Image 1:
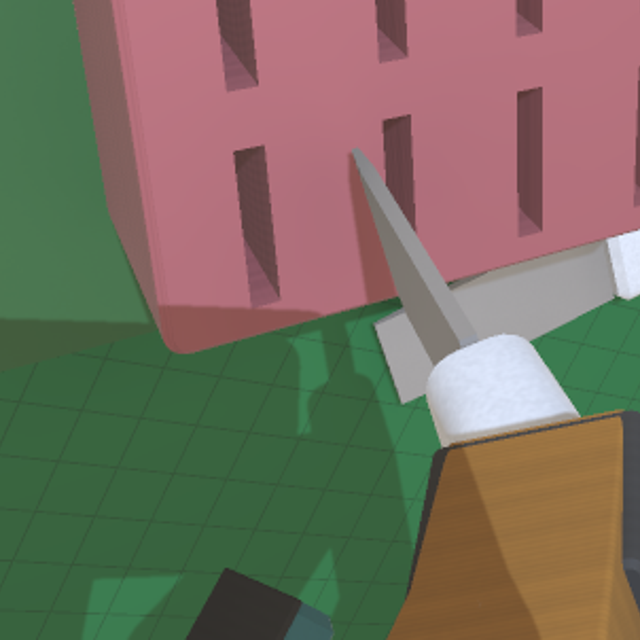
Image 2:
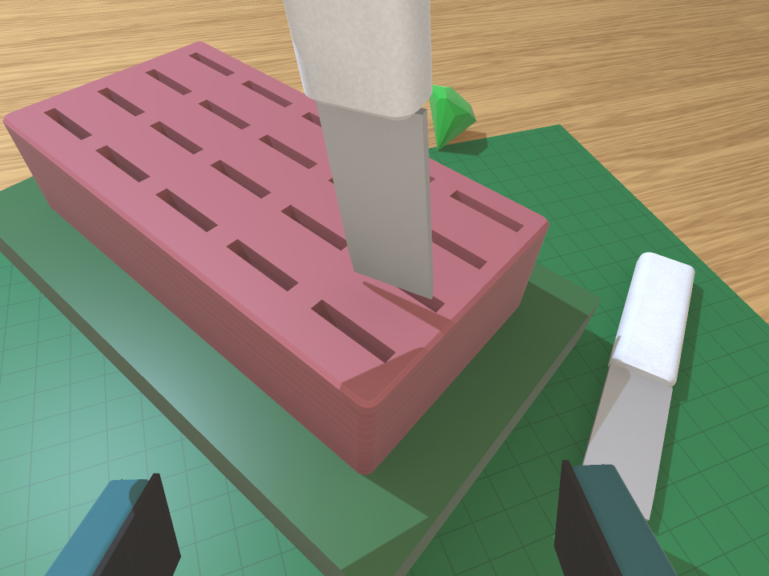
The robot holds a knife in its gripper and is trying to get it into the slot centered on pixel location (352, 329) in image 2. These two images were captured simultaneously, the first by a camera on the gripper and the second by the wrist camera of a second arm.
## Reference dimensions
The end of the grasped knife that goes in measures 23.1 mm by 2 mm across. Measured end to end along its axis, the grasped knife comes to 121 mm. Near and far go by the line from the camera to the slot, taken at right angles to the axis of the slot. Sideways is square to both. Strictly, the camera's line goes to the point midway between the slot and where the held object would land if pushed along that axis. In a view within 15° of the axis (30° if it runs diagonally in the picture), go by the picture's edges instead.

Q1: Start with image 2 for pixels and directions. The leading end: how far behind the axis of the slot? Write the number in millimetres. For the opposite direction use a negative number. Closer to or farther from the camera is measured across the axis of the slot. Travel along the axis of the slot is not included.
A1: 12.1
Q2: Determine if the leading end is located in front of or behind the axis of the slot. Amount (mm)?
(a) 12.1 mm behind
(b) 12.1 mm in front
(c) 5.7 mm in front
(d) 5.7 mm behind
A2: a
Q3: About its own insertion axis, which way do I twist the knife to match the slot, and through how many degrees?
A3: Clockwise, through 11.3 degrees.
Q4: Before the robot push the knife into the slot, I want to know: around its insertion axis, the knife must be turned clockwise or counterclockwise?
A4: Clockwise
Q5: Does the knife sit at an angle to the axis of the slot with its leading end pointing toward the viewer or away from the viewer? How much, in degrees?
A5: 2.2° away
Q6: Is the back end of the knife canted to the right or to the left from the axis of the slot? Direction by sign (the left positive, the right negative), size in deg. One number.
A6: 8.0
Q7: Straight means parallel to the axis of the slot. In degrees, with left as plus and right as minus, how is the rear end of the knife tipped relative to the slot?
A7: +8.0°
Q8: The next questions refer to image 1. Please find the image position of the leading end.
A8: (377, 218)
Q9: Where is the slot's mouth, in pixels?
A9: (257, 228)
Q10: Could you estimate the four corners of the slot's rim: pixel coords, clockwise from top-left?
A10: (233, 151), (264, 144), (280, 300), (251, 308)
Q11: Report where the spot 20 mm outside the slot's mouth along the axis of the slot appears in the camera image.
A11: (302, 301)
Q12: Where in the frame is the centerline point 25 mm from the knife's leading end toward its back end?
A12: (423, 300)
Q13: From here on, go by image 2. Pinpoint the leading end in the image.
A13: (392, 283)
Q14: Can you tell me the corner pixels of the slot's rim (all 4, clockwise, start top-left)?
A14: (310, 308), (321, 299), (395, 352), (384, 363)
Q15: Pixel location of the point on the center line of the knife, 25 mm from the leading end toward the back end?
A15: (383, 214)
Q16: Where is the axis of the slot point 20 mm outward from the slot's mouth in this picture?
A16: (351, 277)
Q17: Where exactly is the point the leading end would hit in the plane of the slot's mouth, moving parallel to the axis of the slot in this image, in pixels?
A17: (391, 295)
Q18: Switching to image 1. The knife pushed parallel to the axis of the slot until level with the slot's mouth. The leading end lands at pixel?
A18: (365, 204)
